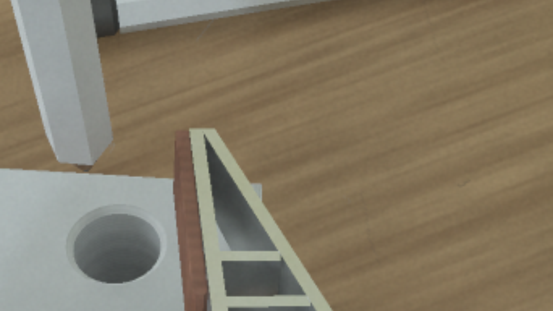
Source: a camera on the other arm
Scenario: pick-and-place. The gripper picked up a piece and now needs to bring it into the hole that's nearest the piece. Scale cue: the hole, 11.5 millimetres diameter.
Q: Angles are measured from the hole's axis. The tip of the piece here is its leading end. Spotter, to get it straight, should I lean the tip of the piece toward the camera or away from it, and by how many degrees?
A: Toward the camera, 17°
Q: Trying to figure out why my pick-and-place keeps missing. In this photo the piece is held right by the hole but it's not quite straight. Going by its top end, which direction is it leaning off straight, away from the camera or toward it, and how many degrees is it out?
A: Toward the camera, 17°
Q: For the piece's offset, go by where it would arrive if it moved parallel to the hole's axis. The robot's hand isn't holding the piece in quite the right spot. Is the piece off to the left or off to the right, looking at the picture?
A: It's off to the left.
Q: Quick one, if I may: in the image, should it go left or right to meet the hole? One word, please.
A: right
